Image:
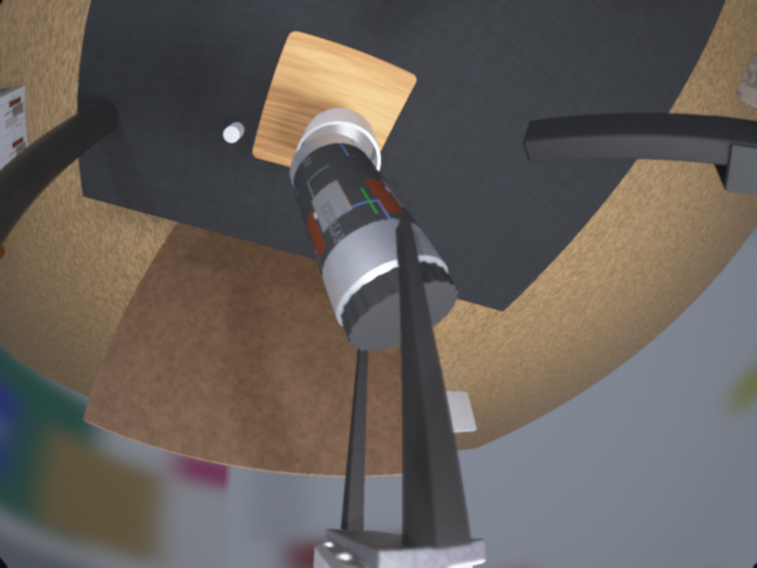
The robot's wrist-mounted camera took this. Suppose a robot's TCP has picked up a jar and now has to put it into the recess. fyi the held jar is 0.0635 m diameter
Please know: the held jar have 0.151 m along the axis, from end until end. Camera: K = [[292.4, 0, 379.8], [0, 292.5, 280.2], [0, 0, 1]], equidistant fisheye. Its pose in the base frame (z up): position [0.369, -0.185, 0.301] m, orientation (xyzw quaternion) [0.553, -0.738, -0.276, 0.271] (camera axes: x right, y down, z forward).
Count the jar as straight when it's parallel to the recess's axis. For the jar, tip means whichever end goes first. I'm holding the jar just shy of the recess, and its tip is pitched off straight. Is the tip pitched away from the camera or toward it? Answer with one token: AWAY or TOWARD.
TOWARD
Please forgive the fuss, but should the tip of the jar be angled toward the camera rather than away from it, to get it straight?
No
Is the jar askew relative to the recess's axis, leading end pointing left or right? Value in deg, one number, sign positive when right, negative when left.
-18
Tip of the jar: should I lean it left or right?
Right.
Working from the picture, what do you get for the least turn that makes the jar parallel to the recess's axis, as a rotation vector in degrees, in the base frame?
[-14, 12, 0]
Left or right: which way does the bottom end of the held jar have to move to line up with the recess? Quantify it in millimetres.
8 mm right
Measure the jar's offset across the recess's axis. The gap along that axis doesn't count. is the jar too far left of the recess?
yes
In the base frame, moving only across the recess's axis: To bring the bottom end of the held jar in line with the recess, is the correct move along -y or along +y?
-y
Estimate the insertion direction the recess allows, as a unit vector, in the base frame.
[0.00, 0.00, -1.00]
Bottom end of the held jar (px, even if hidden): [327, 167]
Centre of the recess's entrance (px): [337, 162]
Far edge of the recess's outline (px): [333, 197]
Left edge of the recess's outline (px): [297, 159]
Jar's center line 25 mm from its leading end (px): [335, 182]
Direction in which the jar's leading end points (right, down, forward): [-0.37, -0.75, 0.54]
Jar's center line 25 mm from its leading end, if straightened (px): [325, 179]
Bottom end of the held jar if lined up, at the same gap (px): [337, 167]
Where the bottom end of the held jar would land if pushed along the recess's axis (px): [327, 162]
